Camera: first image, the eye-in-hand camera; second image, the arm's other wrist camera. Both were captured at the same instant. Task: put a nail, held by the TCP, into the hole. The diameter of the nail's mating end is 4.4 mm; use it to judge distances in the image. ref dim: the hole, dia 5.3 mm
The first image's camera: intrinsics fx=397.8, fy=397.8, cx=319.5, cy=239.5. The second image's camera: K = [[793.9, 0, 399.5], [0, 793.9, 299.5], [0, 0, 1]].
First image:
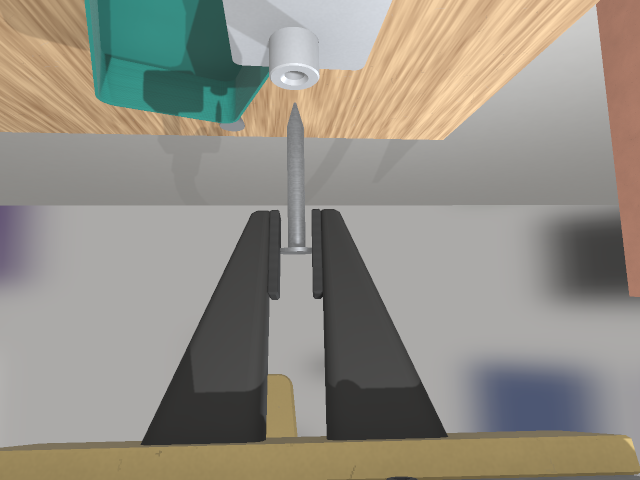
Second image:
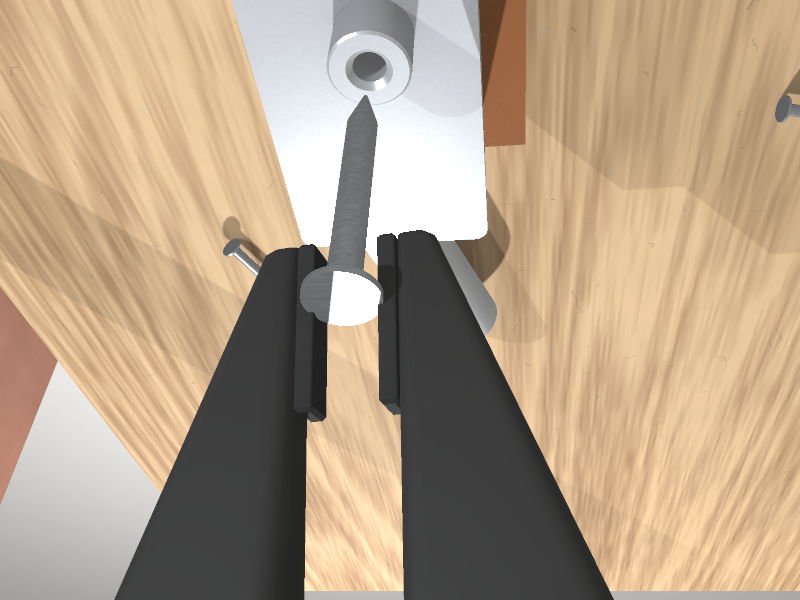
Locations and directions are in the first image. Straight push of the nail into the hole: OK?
Yes. It's lined up and straight, so push it straight in.

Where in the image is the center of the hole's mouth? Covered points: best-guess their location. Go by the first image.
[294, 78]

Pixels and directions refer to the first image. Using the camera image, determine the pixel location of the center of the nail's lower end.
[294, 103]

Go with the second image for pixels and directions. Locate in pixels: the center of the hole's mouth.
[369, 70]

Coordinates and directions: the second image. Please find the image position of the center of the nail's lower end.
[365, 96]

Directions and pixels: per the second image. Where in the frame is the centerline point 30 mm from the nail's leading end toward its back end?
[348, 240]

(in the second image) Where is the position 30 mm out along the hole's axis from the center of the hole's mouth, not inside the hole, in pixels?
[352, 203]

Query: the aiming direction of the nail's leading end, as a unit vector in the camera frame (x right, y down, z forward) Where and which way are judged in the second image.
[0.04, -0.76, 0.65]

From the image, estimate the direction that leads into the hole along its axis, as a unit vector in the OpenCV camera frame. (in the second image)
[0.05, -0.76, 0.64]

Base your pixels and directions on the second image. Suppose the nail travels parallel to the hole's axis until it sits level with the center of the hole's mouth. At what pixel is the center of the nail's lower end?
[368, 70]

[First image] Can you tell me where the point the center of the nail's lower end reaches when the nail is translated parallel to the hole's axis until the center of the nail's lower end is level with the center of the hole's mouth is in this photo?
[294, 78]

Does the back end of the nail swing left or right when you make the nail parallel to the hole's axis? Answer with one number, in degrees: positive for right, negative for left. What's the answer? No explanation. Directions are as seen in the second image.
0

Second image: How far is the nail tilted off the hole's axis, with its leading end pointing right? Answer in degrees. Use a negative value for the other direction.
0
